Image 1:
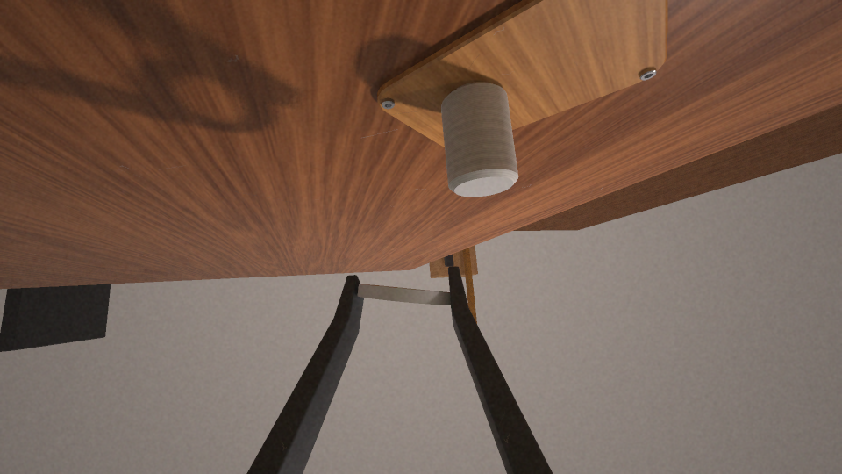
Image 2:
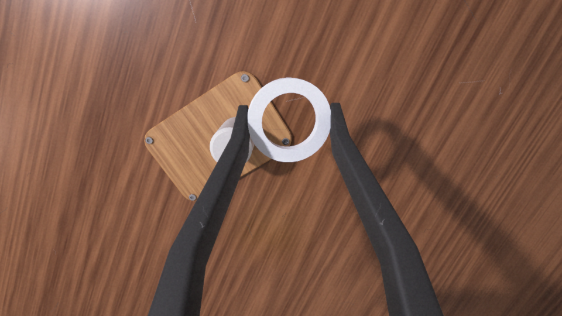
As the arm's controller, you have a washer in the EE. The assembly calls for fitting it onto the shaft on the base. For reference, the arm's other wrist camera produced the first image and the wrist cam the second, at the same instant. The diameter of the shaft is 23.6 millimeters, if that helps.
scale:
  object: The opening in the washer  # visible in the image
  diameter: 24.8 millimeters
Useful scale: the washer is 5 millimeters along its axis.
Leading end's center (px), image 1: [405, 288]
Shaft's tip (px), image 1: [483, 187]
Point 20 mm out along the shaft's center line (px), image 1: [490, 245]
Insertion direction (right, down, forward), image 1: [-0.07, -0.98, 0.19]
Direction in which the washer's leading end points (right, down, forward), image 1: [0.09, -0.98, 0.16]
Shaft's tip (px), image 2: [230, 149]
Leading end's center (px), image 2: [288, 119]
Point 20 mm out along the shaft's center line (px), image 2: [224, 160]
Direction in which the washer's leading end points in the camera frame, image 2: [-0.15, -0.29, 0.94]
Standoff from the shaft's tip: 31 mm
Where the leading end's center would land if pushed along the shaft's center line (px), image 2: [288, 107]
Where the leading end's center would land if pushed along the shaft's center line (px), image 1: [400, 213]
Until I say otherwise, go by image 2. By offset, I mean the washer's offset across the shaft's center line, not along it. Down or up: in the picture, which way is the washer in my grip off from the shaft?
up
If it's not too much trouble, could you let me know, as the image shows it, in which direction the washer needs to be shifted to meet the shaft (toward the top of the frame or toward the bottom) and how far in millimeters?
Toward the bottom of the frame, 23 mm
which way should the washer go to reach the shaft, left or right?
left
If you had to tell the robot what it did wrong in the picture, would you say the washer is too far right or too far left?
I'd say it's too far right.
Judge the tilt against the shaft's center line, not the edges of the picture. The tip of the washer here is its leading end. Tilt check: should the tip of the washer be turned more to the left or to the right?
right
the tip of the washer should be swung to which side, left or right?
right
